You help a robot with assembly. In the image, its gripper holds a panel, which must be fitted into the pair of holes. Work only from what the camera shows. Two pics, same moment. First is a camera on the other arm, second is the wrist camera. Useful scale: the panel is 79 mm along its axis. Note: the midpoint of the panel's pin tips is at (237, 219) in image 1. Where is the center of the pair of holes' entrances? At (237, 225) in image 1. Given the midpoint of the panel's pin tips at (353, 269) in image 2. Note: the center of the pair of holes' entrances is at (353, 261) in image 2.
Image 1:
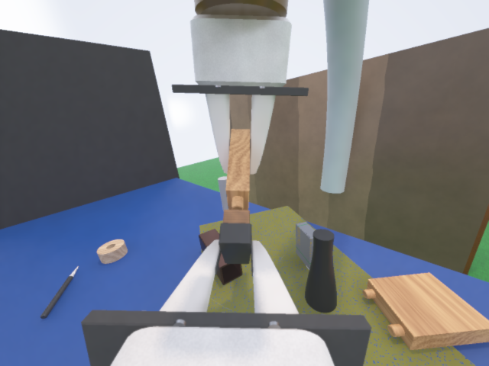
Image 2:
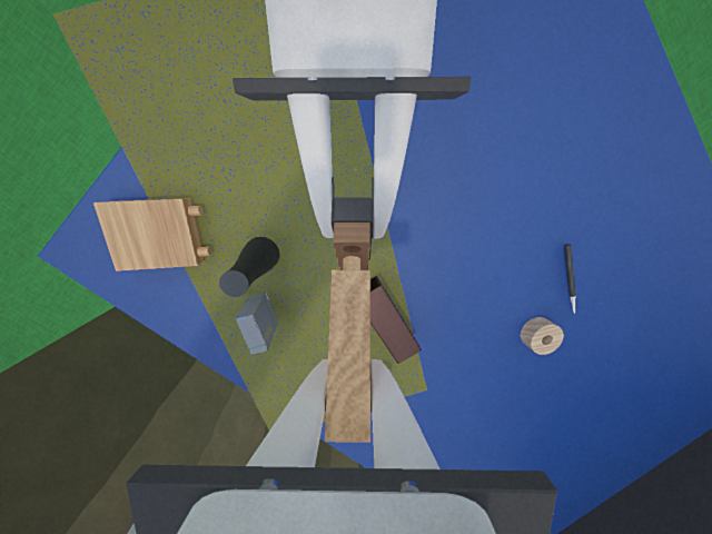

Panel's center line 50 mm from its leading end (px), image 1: (239, 172)
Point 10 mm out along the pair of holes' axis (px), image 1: (238, 213)
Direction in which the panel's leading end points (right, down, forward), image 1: [-0.02, 0.82, -0.57]
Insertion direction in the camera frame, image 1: [-0.02, 0.82, -0.57]
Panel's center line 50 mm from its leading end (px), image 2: (351, 361)
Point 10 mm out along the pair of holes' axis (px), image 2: (352, 278)
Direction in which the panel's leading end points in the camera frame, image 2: [0.01, -0.95, 0.30]
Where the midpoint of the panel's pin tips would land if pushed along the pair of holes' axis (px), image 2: (353, 261)
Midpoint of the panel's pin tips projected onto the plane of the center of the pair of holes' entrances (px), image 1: (237, 225)
